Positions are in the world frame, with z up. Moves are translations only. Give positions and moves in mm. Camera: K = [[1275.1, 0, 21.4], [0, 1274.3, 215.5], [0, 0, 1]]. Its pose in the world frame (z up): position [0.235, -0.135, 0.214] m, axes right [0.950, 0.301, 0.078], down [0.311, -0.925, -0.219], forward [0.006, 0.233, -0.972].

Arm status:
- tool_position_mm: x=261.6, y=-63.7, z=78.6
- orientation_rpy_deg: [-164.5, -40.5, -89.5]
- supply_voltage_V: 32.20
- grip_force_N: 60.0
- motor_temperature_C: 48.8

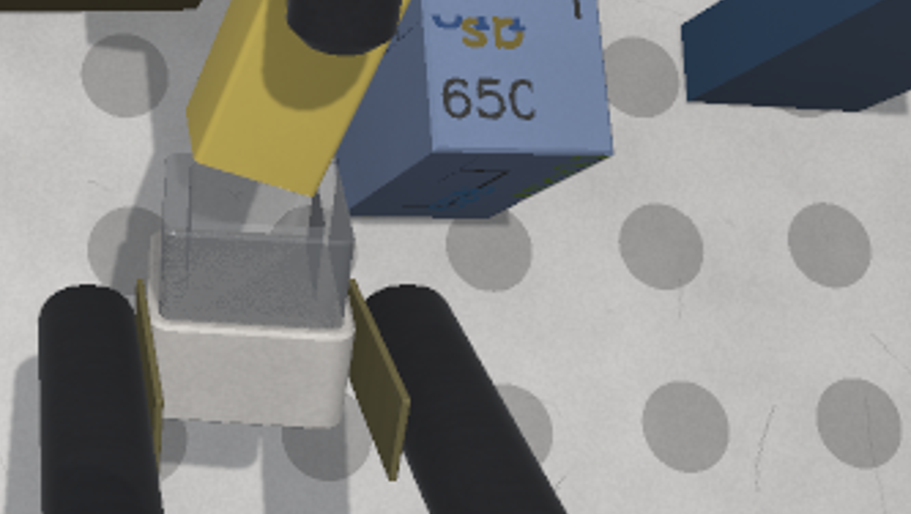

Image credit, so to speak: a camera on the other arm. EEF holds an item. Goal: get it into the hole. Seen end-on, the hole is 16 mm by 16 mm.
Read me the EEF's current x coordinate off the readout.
261.6
